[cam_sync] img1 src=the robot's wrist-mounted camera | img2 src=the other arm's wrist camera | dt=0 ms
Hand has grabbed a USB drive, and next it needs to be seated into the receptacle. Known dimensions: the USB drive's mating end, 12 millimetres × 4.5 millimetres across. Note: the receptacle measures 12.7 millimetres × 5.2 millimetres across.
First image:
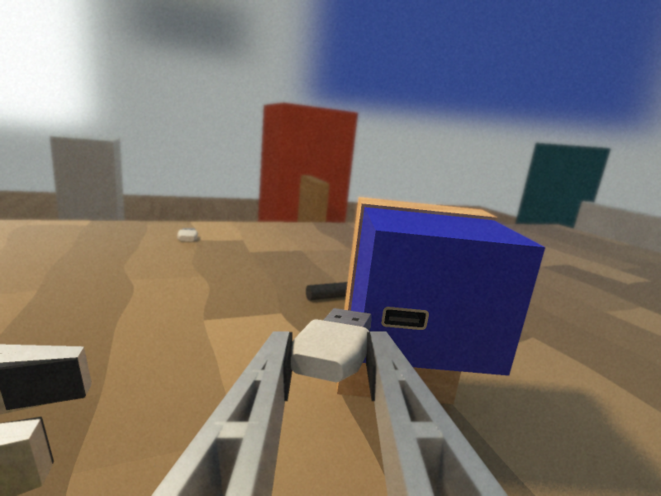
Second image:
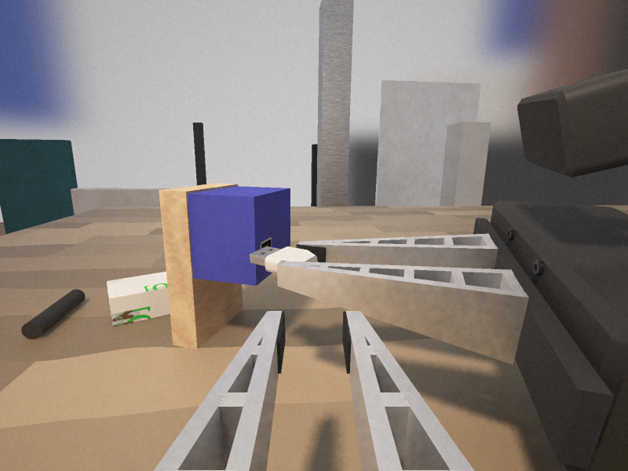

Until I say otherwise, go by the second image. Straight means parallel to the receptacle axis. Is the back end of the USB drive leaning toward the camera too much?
Yes

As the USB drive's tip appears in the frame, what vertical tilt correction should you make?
Tip tilted down

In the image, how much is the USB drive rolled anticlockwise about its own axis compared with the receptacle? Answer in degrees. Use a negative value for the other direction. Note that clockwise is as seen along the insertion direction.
5.9

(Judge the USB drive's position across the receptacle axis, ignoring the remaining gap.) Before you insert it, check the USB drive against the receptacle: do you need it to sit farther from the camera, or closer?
Farther
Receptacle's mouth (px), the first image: (405, 318)
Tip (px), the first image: (352, 317)
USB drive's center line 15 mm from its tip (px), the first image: (336, 339)
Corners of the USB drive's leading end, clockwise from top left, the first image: (333, 307), (371, 313), (371, 327), (333, 321)
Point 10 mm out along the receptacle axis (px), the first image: (411, 334)
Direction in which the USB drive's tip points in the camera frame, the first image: [0.34, -0.22, 0.92]
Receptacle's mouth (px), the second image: (266, 246)
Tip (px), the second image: (258, 254)
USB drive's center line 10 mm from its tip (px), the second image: (274, 257)
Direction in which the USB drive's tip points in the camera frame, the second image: [-0.81, -0.12, 0.57]
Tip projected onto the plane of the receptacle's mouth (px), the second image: (251, 253)
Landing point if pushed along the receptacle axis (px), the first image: (351, 312)

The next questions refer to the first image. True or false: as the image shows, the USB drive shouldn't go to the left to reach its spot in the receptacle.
True

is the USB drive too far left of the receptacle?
yes
